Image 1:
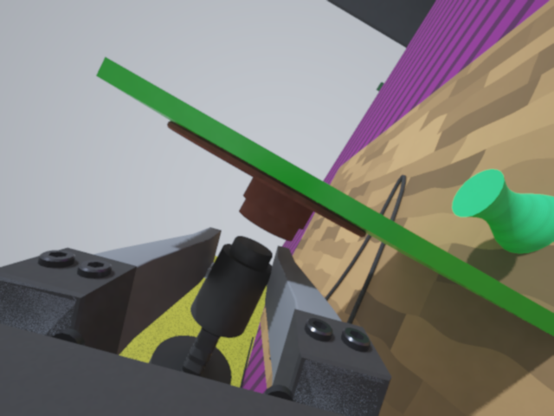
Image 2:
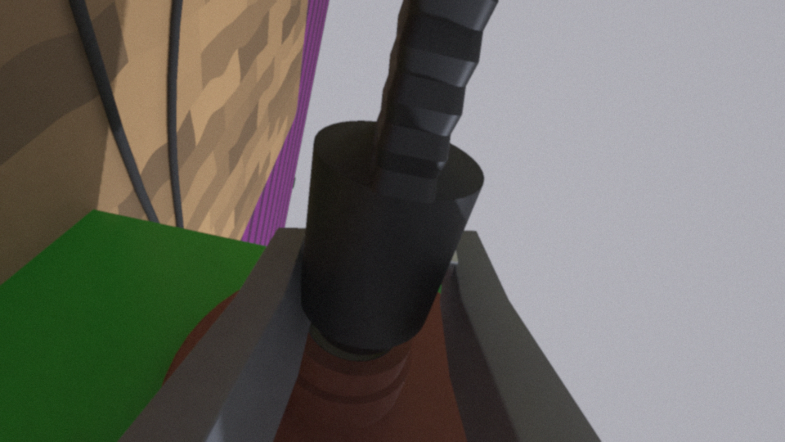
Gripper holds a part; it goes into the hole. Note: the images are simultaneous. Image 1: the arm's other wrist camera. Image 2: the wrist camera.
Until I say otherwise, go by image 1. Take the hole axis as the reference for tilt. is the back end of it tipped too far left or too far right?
right
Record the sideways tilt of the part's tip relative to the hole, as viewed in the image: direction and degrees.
Left, 3°
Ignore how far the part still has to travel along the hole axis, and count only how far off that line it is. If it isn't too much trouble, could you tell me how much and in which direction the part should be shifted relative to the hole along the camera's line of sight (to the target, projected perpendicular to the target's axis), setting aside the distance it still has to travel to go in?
8.7 mm away from the camera
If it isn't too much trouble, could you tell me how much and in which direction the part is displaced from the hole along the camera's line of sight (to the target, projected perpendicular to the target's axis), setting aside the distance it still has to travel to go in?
8.7 mm toward the camera
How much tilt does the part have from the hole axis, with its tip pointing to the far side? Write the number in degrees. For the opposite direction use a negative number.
0
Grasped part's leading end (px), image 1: (254, 245)
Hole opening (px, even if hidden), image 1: (265, 225)
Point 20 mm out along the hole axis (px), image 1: (247, 257)
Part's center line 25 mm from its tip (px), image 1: (233, 288)
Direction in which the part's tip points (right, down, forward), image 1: [0.45, -0.89, -0.08]
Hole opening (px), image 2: (353, 321)
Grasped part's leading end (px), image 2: (359, 318)
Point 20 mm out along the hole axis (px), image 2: (371, 263)
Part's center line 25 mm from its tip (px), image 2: (381, 230)
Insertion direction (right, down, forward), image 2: [-0.26, 0.81, 0.52]
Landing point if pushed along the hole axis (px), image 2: (350, 347)
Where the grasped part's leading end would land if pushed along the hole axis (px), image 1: (264, 227)
